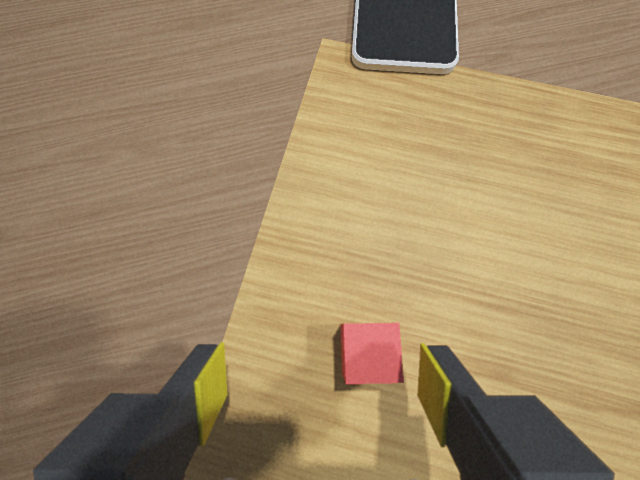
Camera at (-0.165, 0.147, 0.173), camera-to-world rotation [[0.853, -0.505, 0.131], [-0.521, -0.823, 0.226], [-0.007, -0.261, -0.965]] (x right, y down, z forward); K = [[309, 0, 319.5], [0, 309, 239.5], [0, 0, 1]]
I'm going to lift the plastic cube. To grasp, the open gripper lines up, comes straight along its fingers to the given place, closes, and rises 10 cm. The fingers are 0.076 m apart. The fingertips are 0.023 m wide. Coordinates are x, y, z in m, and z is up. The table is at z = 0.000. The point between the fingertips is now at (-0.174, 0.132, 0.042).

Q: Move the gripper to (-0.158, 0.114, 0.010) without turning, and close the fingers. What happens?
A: It's held firmly, and lifts cleanly.

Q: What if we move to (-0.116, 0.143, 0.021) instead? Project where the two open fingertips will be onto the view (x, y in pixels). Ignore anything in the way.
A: (335, 277) and (490, 277)

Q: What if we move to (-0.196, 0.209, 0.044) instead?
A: (101, 235) and (275, 236)
